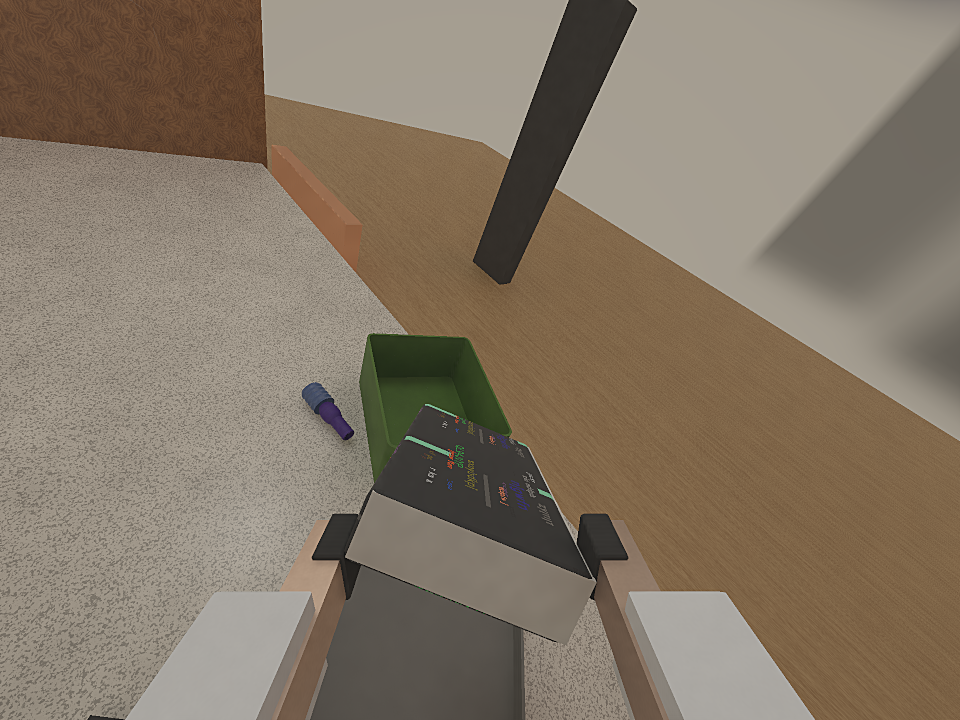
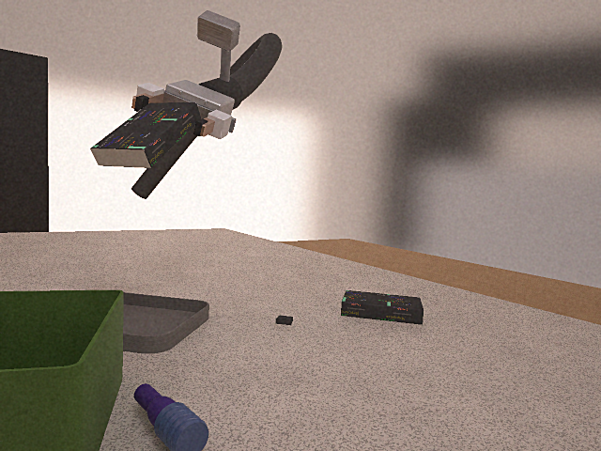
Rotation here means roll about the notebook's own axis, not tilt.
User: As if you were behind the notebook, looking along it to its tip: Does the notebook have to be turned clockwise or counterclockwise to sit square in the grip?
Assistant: Counterclockwise
